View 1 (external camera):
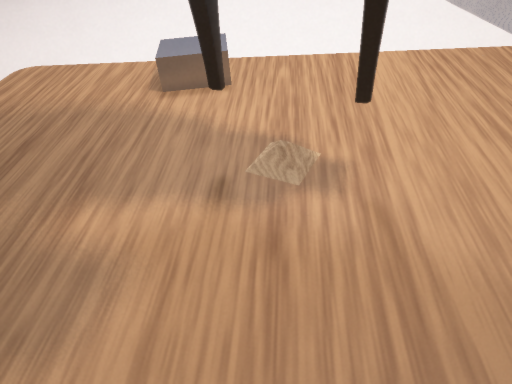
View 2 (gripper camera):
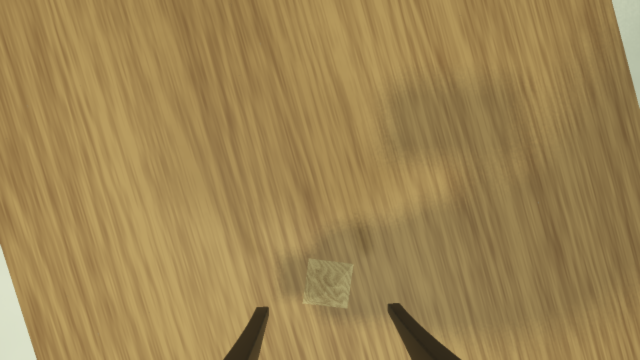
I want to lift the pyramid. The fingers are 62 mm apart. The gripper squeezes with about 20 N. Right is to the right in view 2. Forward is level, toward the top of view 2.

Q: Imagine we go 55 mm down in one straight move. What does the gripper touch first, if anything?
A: The table
